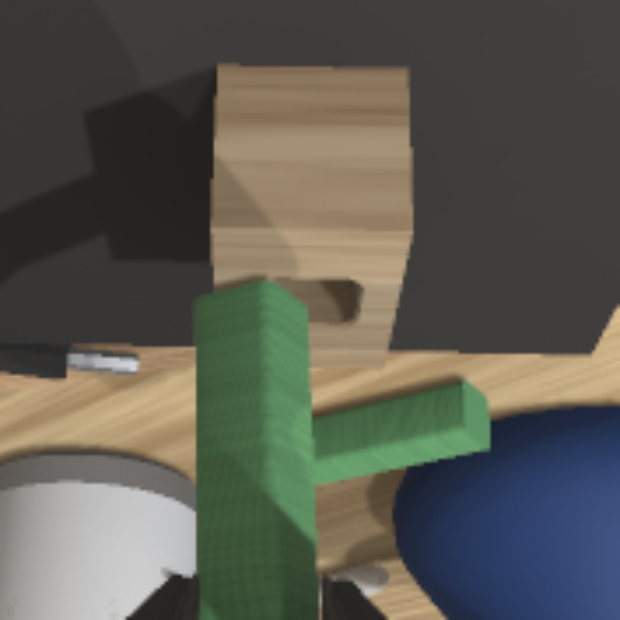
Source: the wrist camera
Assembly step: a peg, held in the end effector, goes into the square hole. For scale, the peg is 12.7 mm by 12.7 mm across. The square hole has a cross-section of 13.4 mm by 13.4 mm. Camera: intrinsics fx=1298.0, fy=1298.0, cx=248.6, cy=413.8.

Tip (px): (251, 305)
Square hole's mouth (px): (309, 303)
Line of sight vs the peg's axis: 66°
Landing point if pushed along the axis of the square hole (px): (251, 300)
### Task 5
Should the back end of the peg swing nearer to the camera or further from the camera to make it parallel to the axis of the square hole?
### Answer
Nearer
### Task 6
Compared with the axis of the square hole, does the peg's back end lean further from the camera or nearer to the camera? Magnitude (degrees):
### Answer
Further, 5°
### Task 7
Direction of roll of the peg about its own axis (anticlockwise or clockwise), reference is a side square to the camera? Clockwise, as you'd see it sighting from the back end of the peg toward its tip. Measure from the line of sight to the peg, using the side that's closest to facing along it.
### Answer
Anticlockwise
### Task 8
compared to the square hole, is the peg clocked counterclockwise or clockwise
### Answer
counterclockwise
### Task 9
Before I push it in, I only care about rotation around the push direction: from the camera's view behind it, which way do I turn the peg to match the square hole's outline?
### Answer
Clockwise
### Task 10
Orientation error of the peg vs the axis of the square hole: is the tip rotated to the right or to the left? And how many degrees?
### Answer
Left, 3°
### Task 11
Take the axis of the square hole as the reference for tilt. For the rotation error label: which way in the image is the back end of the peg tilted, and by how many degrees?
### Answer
Right, 3°
